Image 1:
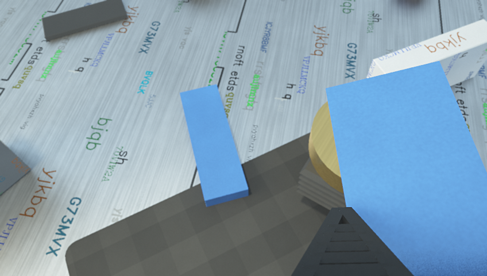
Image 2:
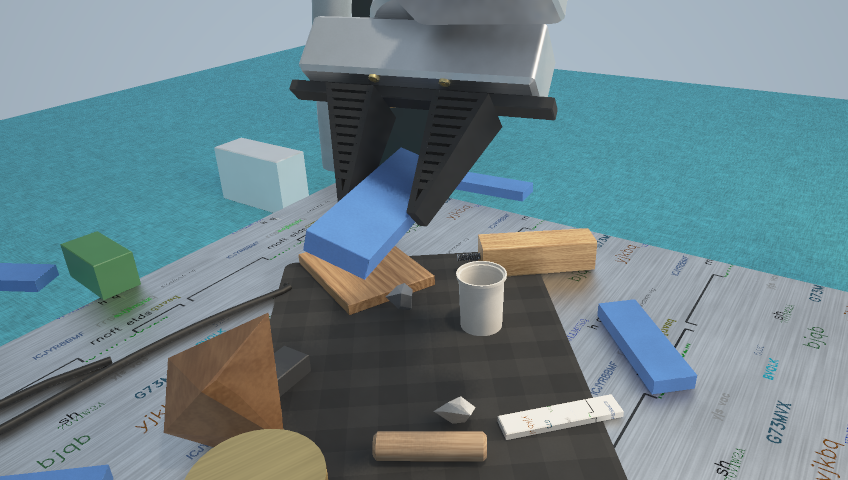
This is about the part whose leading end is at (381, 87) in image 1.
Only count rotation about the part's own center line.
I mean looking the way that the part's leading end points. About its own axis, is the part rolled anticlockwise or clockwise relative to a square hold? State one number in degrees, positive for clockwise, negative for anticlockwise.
-18
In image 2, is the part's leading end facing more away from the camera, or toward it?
toward
